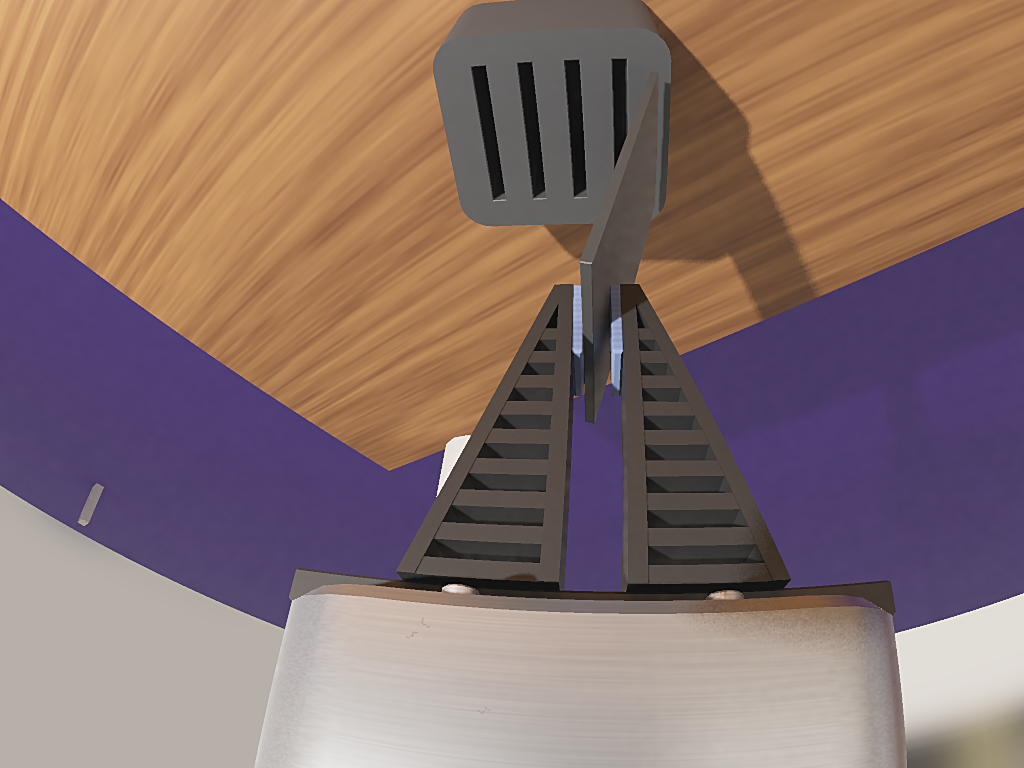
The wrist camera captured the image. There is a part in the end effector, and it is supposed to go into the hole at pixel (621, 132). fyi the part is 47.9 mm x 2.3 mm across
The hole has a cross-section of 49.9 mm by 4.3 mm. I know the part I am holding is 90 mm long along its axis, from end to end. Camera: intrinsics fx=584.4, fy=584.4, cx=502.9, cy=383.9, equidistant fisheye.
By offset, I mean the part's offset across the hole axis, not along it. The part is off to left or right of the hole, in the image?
Right
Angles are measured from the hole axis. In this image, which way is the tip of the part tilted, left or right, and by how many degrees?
Right, 13 degrees
